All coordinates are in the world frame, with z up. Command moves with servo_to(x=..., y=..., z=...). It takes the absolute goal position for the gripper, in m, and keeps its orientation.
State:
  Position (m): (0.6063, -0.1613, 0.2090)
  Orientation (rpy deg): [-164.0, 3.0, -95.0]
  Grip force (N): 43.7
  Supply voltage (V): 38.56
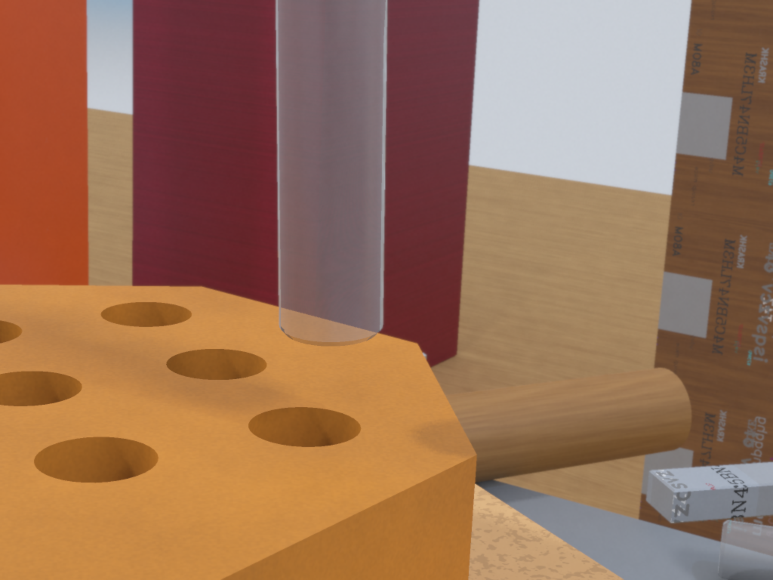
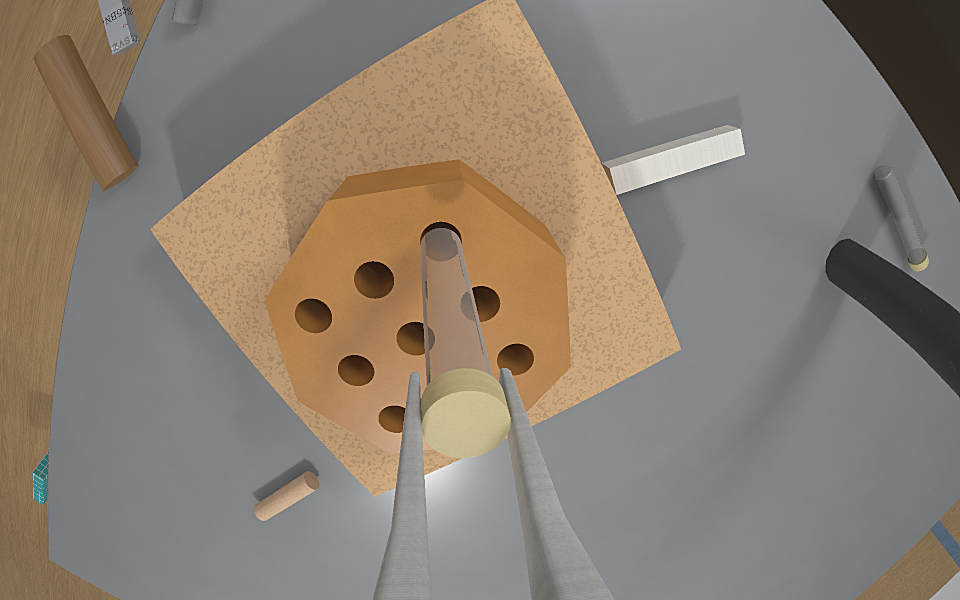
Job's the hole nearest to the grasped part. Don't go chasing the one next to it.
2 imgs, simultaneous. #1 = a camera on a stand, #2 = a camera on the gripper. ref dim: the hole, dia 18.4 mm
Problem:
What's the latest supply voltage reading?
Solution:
38.56 V
